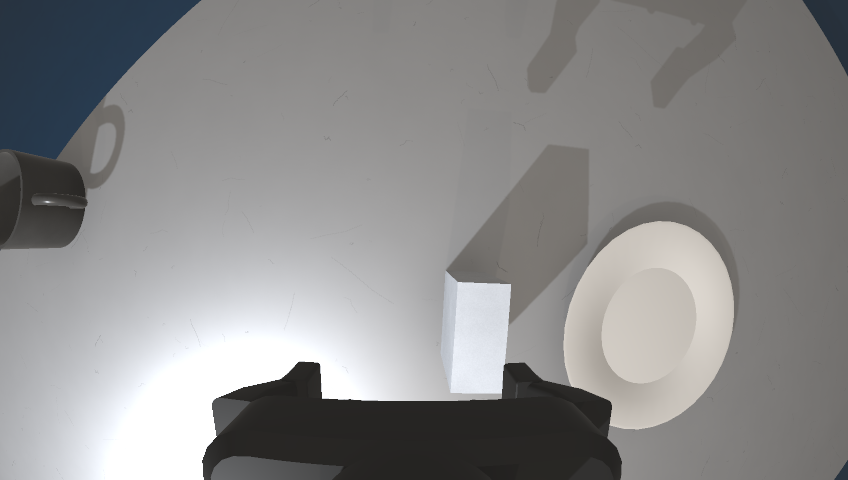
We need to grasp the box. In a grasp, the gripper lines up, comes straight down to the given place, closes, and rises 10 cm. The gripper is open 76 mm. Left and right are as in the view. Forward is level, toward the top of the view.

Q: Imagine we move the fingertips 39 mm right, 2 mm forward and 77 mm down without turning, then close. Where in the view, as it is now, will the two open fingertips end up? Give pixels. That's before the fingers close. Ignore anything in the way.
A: (413, 336) and (536, 334)

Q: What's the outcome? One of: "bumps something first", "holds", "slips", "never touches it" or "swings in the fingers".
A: holds

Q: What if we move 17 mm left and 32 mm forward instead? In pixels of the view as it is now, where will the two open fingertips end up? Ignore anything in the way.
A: (277, 307) and (462, 310)

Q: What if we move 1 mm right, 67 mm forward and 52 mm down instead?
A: (341, 227) and (485, 228)

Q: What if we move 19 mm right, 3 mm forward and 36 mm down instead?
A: (374, 354) and (524, 352)

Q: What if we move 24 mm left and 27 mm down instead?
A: (286, 362) and (441, 366)
